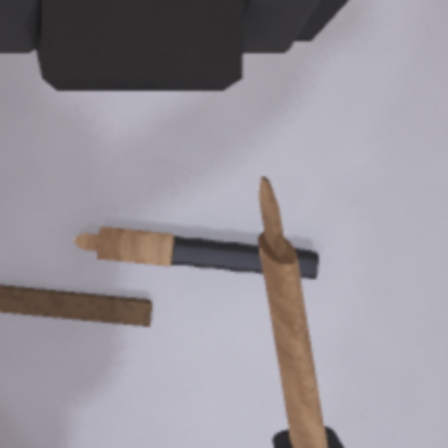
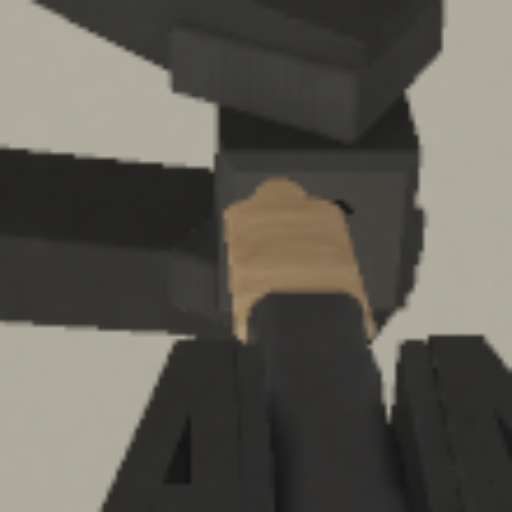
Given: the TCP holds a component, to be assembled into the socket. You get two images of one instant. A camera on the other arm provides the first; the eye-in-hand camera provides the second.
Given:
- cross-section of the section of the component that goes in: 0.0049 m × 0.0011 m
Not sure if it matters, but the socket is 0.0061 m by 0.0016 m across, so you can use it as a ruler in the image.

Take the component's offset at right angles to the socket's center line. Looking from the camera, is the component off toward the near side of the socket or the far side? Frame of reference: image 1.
Near side
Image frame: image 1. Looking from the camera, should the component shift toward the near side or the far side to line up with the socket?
Far side
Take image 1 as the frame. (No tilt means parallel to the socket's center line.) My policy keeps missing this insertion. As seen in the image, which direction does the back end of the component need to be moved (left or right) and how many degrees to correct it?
Left, 10 degrees
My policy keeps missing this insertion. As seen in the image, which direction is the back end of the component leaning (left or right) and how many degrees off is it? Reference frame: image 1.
Right, 10 degrees
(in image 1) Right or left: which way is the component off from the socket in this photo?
It's off to the right.
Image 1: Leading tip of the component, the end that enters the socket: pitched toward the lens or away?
Toward the lens
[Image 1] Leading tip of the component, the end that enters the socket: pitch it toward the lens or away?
Away
